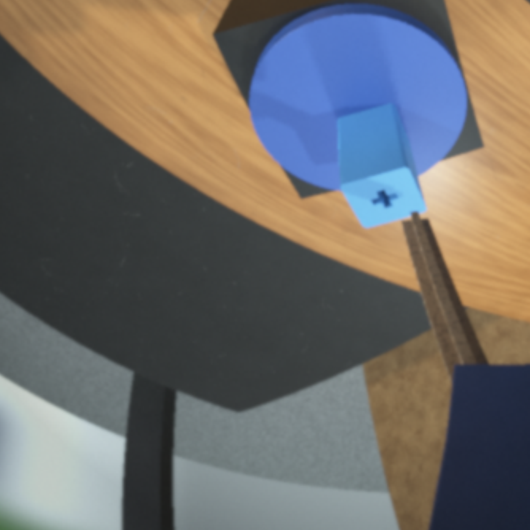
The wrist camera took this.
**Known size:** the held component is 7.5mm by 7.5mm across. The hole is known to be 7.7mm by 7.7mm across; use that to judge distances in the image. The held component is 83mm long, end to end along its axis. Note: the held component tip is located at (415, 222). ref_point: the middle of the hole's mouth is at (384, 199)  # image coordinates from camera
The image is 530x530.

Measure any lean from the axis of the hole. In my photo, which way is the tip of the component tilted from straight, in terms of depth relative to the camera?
Away from the camera

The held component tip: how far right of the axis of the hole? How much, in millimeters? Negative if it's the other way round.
7.2

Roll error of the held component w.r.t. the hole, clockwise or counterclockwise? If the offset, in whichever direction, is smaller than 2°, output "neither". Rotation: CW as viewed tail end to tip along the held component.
Clockwise

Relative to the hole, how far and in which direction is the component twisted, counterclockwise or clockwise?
It's twisted 15° clockwise.

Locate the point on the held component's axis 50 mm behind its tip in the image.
(460, 349)

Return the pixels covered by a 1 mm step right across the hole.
3.4

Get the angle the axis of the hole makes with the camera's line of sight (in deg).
46°

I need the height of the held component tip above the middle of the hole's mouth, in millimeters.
11.6 mm

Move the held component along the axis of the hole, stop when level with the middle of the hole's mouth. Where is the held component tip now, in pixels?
(408, 193)

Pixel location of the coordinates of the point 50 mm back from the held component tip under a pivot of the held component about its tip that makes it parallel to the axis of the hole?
(460, 383)
